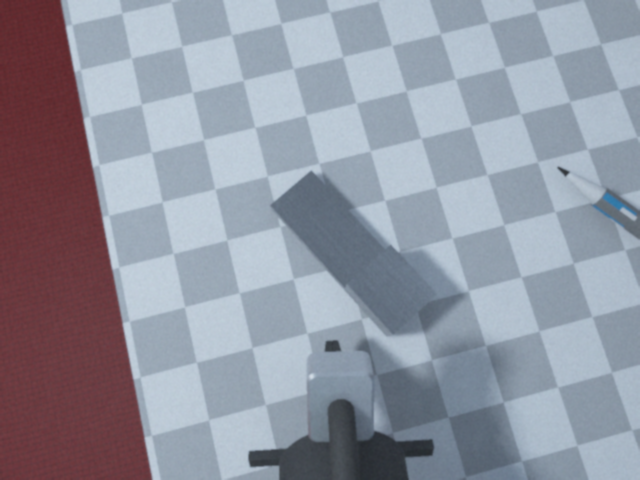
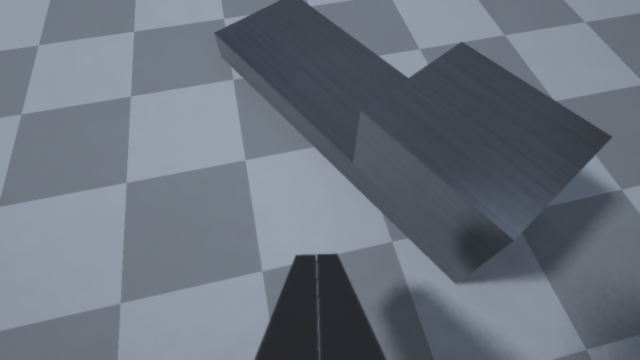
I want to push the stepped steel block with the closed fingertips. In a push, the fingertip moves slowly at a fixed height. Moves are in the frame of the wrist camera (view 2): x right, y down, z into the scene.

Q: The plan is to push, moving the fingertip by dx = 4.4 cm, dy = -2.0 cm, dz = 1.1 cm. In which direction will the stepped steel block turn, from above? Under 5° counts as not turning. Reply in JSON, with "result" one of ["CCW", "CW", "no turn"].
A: {"result": "CCW"}
